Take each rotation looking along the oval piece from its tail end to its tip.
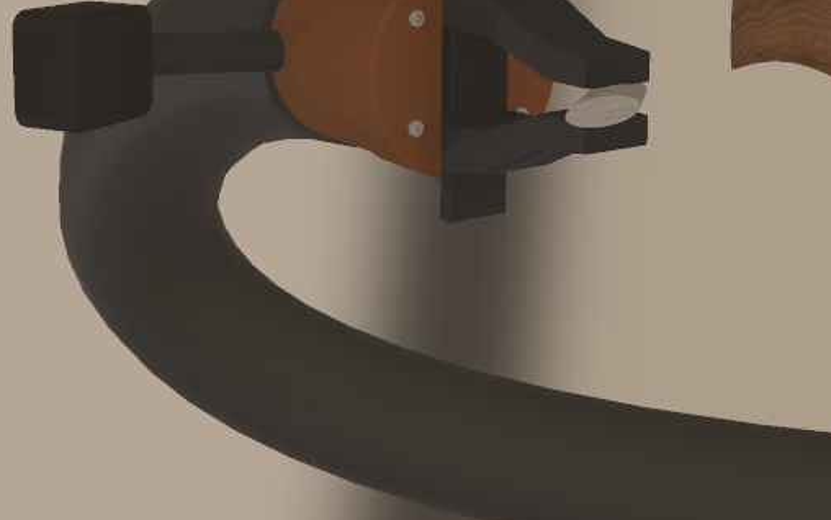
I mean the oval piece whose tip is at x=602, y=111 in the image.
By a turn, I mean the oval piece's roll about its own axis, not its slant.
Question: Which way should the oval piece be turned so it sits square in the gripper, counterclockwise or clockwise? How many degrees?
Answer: 12 degrees counterclockwise

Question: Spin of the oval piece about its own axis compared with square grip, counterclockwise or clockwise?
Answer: Clockwise
